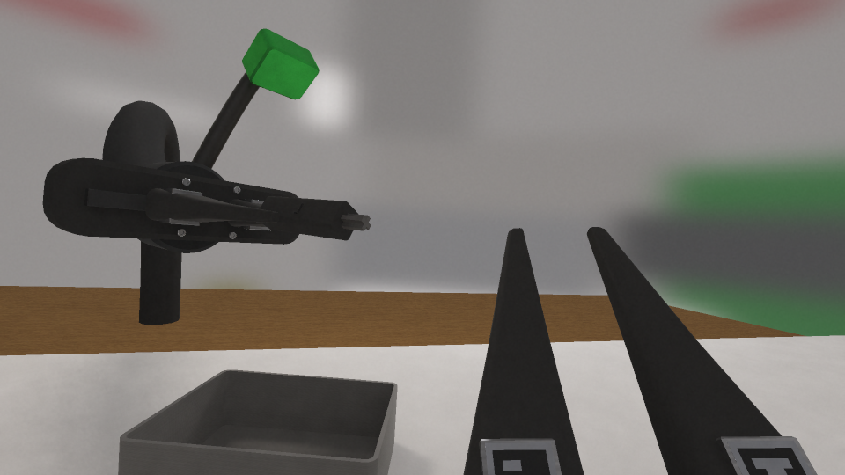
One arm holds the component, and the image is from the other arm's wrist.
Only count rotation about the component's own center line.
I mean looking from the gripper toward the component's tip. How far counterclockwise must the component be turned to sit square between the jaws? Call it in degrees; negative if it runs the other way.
-30
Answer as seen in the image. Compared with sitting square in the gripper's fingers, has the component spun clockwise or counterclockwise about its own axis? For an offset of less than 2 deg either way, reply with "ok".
clockwise
